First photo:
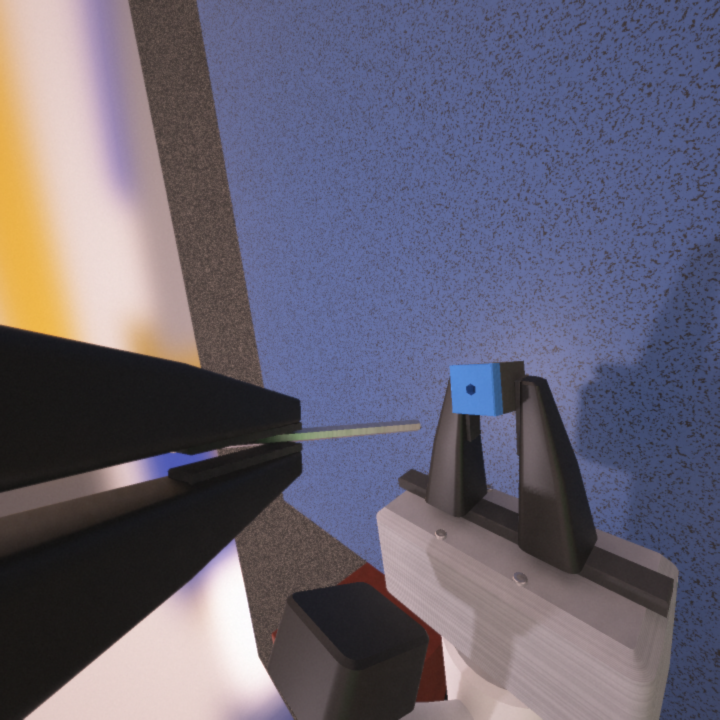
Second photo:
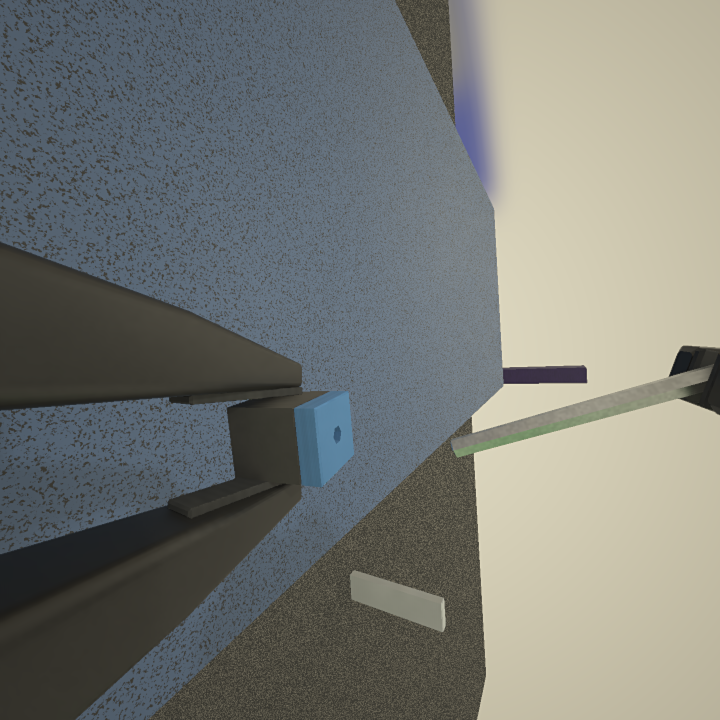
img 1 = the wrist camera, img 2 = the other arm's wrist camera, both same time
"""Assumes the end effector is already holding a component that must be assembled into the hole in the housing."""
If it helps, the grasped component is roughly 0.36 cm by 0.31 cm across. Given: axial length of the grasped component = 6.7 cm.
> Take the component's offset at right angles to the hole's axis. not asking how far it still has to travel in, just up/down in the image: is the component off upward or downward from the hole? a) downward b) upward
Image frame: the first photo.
a
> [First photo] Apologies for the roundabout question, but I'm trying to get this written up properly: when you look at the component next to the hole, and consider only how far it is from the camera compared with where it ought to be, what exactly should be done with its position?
Move it closer to the camera
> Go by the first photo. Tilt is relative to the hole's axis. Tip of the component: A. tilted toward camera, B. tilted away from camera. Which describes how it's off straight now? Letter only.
A
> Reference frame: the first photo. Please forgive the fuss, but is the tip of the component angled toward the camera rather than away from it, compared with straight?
Yes
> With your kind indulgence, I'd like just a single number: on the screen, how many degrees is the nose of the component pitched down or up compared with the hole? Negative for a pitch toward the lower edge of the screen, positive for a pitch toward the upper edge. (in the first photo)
-7°
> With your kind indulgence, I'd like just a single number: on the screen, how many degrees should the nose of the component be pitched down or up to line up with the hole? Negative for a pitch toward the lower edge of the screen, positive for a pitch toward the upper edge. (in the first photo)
+7°
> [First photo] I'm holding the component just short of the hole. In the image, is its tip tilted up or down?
Down
